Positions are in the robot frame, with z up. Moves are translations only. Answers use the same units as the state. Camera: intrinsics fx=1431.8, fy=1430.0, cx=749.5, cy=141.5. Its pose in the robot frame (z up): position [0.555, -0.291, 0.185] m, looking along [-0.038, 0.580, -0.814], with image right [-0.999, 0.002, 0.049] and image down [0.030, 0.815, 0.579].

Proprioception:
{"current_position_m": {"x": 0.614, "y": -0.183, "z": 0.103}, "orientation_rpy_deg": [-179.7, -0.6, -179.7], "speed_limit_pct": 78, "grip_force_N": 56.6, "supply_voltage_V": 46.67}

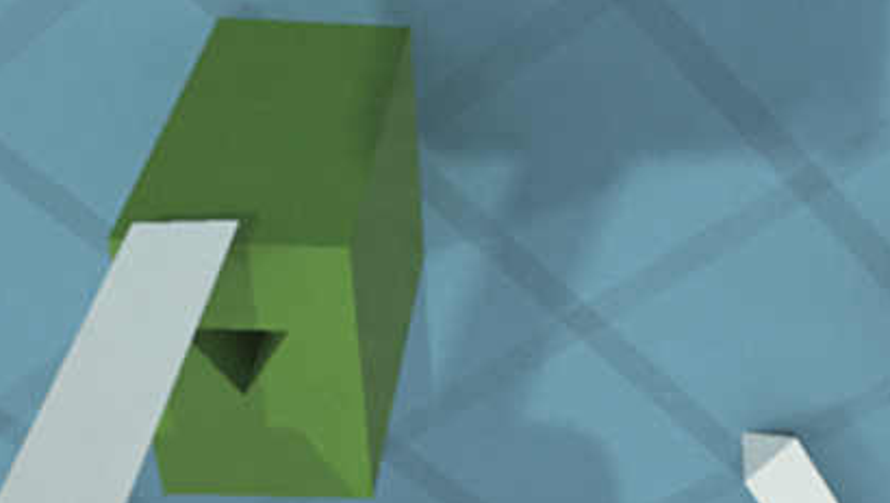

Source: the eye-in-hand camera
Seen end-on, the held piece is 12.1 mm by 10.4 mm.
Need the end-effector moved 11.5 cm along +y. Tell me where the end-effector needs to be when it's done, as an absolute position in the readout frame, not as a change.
{"x": 0.614, "y": -0.068, "z": 0.103}
